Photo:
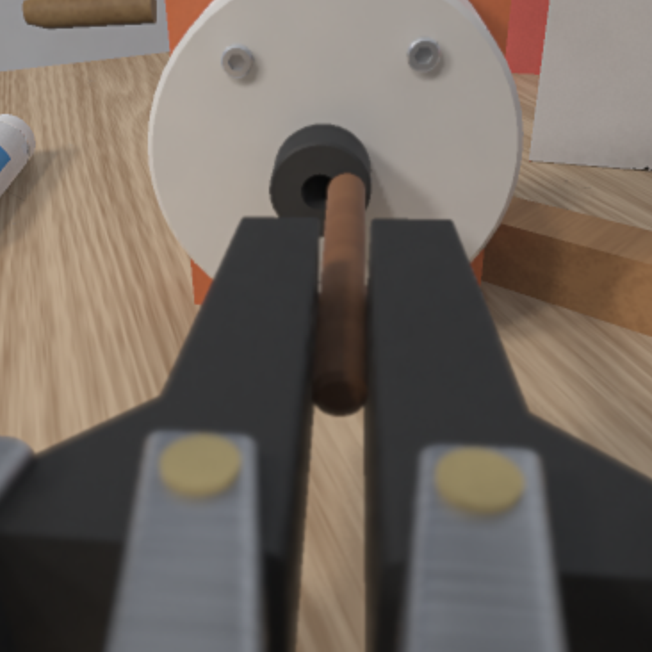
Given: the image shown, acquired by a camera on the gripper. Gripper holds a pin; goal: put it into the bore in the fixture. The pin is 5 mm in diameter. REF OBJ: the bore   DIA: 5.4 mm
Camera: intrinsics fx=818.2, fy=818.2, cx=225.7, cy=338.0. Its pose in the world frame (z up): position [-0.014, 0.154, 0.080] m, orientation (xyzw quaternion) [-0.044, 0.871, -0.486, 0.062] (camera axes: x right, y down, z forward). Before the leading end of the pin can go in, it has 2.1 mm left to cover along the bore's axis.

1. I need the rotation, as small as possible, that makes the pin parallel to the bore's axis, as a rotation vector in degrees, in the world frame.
[0, 0, 0]

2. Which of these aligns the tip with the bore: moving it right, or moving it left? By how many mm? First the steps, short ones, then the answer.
Tip at (346, 189), bore at (319, 192)
Gap along the axis ≈ 2.1 mm
Pushed straight in, it lands at (346, 184)
Its miss has a component of 26.5 px right
Scale that way ≈ 7.13 px/mm
Offset = 26.5 / 7.13 = 3.7 mm
=> left, 3.7 mm

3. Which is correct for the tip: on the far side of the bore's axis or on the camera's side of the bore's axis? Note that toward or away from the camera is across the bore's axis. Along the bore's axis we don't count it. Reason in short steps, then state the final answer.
Tip at (346, 189), bore at (319, 192)
Gap along the axis ≈ 2.1 mm
Pushed straight in, it lands at (346, 184)
Its miss has a component of 9.4 px towards the camera
Scale that way ≈ 6.72 px/mm
Offset = 9.4 / 6.72 = 1.4 mm
=> camera's side

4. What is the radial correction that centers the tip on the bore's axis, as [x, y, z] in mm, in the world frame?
[3.8, 0.0, -1.2]

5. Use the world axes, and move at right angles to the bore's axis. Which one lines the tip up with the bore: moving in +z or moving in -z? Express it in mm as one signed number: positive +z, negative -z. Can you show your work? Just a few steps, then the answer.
Move right ≈ -3.7 mm, along [-1.00, 0.00, -0.07]
Move away from the camera ≈ 1.4 mm, along [0.07, 0.00, -1.00]
z: -3.7 × -0.07 + 1.4 × -1.0 = -1.1 mm
=> -1.1

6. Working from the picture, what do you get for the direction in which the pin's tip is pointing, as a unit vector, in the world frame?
[0.00, -1.00, 0.00]
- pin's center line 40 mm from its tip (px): (341, 341)
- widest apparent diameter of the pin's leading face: 27 px
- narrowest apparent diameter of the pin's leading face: 25 px
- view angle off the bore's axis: 22°
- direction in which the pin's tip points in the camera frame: [0.14, -0.52, 0.84]
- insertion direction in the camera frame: [0.14, -0.52, 0.84]
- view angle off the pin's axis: 21°
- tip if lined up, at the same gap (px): (319, 197)
